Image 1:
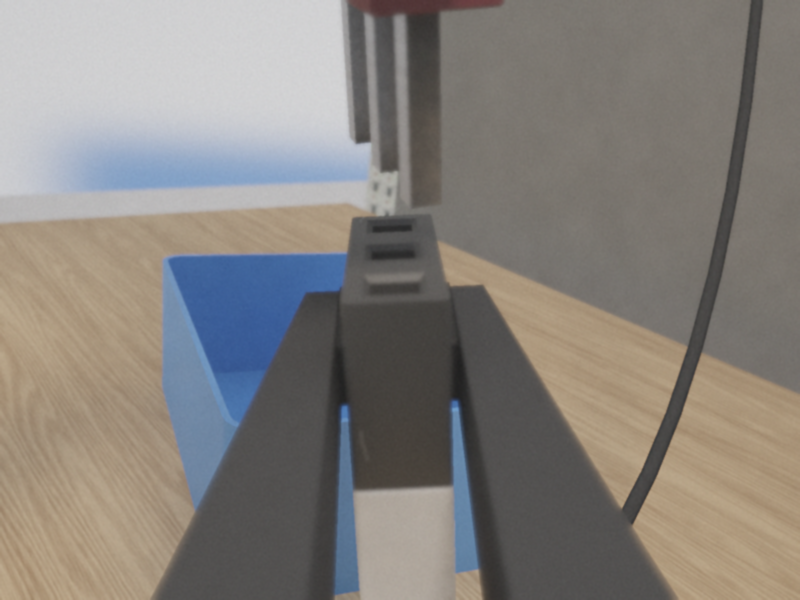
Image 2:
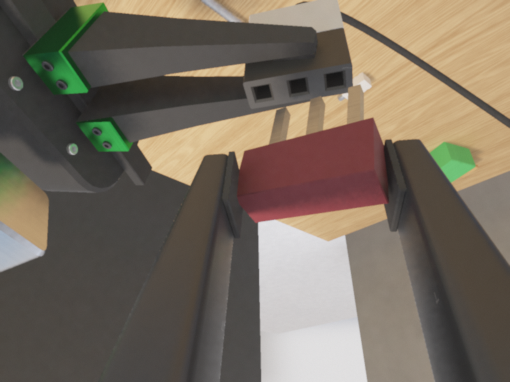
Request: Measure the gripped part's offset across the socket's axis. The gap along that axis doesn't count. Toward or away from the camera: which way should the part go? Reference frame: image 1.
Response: Toward the camera
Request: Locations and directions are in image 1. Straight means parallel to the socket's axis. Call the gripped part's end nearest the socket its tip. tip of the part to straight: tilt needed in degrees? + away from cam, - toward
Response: -8°
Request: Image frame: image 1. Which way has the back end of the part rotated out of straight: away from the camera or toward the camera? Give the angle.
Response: Toward the camera, 8°
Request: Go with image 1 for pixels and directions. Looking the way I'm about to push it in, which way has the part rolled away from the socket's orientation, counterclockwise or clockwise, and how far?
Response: Counterclockwise, 16°.
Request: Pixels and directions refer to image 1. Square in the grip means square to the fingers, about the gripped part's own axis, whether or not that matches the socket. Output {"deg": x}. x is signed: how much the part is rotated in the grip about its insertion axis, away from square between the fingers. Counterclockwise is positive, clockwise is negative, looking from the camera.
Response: {"deg": 21}
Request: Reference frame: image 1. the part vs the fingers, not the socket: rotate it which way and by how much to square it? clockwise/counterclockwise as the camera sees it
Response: clockwise, 21°
